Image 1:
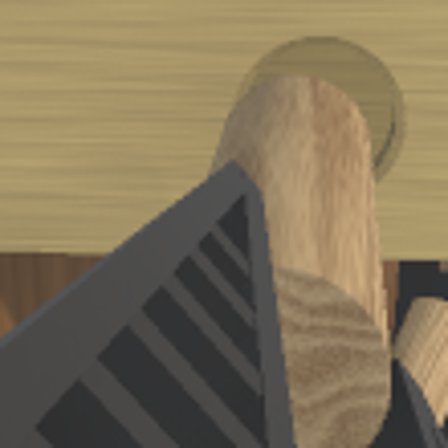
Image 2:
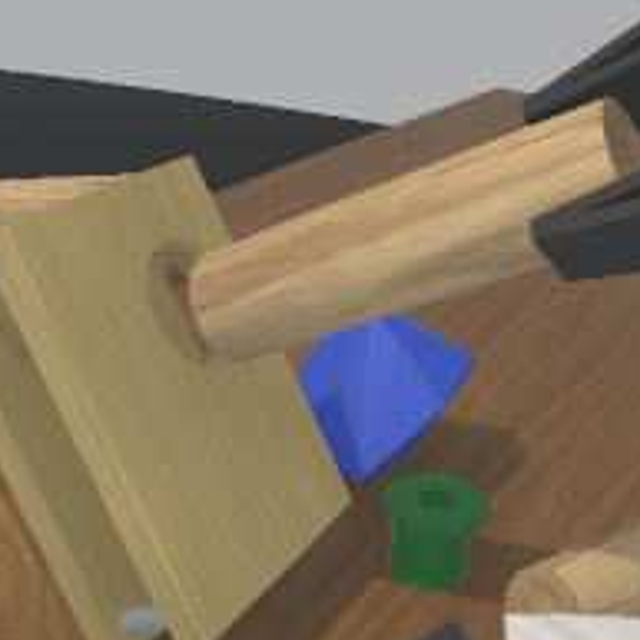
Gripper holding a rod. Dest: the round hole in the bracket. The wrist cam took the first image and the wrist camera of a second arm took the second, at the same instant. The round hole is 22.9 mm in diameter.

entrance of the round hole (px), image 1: (318, 123)
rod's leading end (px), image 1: (295, 149)
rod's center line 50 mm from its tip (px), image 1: (282, 262)
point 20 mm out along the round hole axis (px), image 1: (322, 162)
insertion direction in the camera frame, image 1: [0.00, -0.40, 0.92]
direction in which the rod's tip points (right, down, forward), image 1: [0.03, -0.37, 0.93]
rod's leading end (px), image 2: (227, 307)
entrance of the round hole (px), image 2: (194, 302)
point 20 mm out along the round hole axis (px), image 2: (277, 267)
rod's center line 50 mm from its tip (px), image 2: (456, 224)
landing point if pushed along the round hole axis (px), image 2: (209, 314)
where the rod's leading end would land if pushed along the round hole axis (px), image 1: (295, 140)

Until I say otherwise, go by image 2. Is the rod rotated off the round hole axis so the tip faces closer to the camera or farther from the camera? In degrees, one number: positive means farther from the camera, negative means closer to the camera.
2

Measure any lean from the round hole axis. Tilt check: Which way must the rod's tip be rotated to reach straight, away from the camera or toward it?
The tip must be rotated 2° toward the camera.

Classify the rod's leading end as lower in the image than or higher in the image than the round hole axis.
lower

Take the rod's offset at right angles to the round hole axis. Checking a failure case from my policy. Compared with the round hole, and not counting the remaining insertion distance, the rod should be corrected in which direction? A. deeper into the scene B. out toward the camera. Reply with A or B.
B

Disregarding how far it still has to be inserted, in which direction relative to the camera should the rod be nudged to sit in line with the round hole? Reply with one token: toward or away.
toward

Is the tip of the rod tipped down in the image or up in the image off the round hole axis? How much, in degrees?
up, 2 degrees

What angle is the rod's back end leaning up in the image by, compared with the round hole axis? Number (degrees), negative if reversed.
-2
